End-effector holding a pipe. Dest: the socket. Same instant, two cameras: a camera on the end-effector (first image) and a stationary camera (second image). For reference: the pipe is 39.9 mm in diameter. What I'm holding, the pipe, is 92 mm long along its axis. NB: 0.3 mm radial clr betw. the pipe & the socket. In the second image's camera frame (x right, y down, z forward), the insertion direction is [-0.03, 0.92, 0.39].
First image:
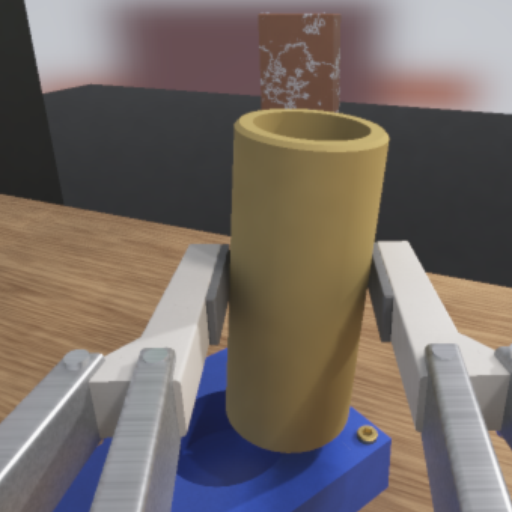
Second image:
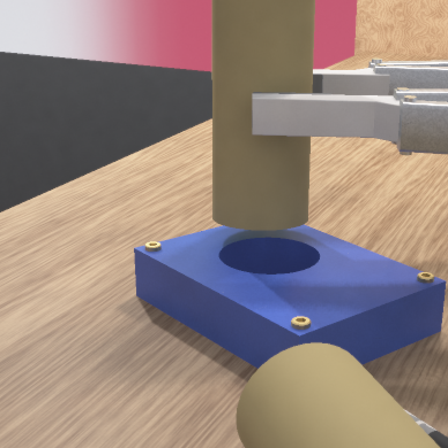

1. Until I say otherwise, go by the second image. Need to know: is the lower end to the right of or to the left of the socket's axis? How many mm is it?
3.9 mm left

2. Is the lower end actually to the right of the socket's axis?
no

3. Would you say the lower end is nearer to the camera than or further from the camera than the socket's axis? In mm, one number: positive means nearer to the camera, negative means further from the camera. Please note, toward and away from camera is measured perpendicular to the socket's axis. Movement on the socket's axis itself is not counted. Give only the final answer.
-19.7

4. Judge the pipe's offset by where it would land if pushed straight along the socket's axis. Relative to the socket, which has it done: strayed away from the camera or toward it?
away

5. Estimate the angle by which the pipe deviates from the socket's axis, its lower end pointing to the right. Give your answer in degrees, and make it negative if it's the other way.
0

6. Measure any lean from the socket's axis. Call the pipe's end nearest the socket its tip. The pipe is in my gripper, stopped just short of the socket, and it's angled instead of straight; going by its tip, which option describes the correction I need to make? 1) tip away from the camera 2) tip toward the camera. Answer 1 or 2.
1

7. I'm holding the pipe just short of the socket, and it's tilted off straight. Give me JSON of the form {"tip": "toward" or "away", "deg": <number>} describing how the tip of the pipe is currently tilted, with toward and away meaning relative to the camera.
{"tip": "toward", "deg": 5}
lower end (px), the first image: [287, 403]
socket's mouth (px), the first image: [226, 433]
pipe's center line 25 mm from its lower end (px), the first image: [293, 339]
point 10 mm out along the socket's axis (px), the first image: [224, 408]
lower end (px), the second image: [260, 218]
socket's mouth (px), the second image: [269, 254]
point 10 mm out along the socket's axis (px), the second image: [269, 231]
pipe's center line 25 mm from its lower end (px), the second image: [261, 159]
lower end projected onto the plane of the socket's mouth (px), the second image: [260, 237]
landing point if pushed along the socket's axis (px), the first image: [288, 423]

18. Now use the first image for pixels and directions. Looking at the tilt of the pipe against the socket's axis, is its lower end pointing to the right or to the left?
left

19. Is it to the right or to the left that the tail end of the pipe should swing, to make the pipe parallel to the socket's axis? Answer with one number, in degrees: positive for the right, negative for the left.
-5
